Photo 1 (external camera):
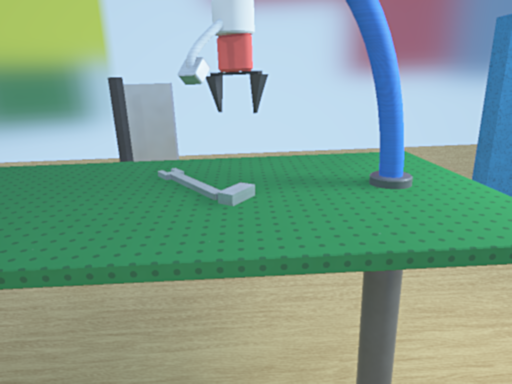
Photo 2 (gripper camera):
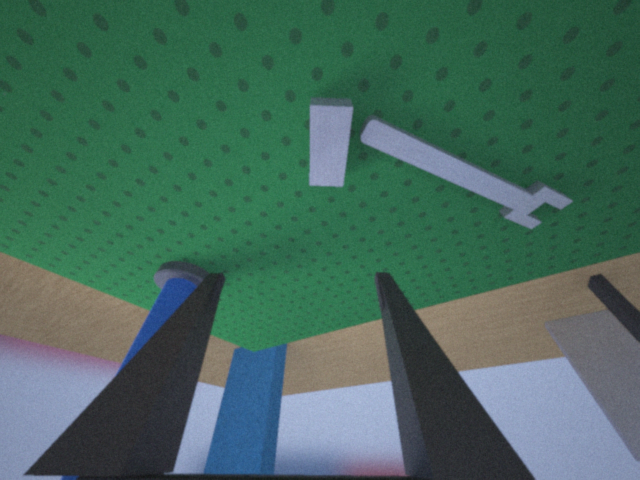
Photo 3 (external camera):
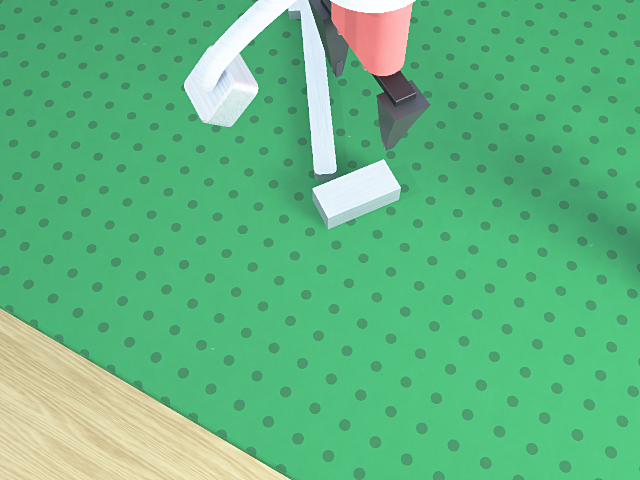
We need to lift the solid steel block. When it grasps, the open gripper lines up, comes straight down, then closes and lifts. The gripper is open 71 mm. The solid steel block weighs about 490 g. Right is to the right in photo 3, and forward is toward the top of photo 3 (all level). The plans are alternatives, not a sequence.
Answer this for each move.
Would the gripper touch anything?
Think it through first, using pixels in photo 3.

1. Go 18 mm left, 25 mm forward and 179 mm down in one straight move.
Path of the gripper's tip: [362, 109] to [335, 198]
Height above the table: 173 mm to -6 mm
After 163 mm, a finger hits the wrench at [318, 164].
Answer: Yes

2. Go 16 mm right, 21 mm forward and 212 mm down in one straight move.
Path of the gripper's tip: [362, 109] to [368, 217]
Height above the table: 173 mm to -39 mm
After 175 mm, a finger hits the table at [384, 232].
Answer: Yes
